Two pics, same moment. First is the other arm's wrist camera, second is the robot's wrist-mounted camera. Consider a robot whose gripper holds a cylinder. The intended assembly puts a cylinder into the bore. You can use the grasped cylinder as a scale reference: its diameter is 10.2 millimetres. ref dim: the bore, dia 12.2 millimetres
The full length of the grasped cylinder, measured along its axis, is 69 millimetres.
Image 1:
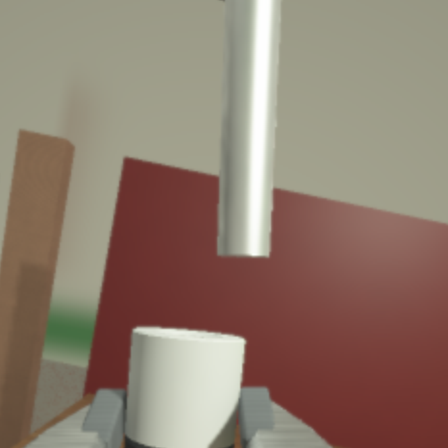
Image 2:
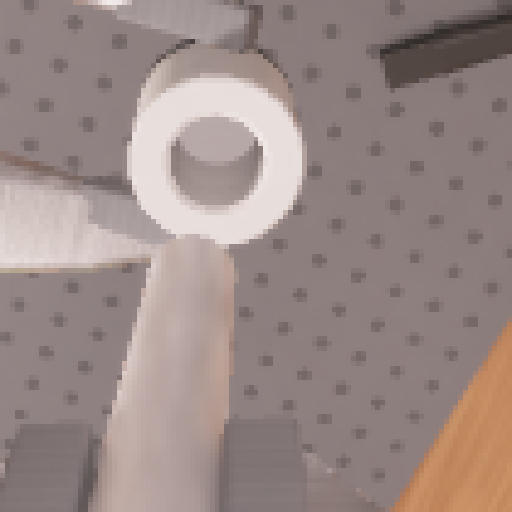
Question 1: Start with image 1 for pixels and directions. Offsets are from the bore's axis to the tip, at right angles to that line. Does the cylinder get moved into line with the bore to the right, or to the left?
left
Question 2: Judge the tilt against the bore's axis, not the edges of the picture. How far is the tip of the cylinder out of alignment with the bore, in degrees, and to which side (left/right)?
4 degrees, right
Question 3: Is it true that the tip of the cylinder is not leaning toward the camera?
Yes
